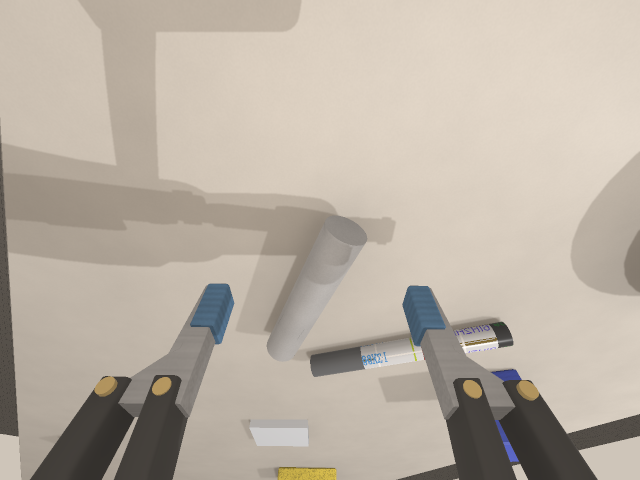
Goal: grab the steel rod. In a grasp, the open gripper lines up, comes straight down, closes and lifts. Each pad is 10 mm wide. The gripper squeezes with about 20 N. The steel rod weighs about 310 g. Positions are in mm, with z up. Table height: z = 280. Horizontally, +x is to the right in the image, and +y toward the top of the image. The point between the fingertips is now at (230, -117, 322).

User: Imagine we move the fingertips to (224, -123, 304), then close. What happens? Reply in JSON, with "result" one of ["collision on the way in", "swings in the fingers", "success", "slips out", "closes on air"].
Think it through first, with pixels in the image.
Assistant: Open fingertips: (231, 272) and (379, 273)
Their height above the table: 24 mm
Way in: clear.
Between the pads: nothing. They close 2 mm short of it.
Answer: {"result": "closes on air"}
